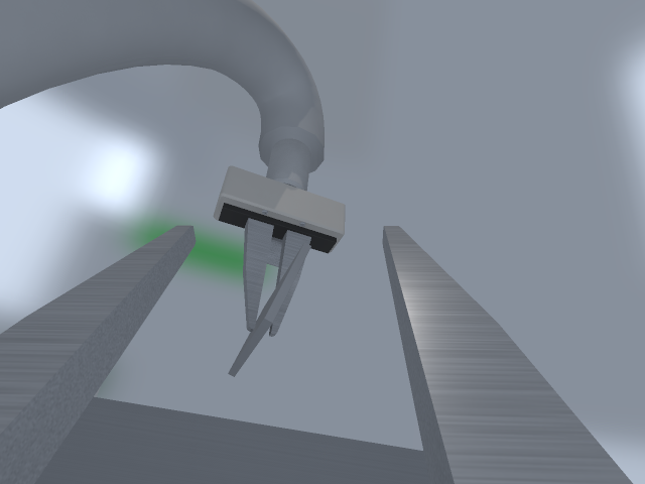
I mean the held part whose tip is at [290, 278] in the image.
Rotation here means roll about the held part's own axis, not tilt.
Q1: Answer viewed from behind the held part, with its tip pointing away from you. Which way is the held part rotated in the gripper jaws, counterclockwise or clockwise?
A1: Counterclockwise

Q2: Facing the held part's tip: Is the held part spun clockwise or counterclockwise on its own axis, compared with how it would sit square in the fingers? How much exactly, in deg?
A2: 17 deg clockwise

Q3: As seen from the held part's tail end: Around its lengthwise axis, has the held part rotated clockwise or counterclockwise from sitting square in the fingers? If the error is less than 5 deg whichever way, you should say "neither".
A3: Counterclockwise
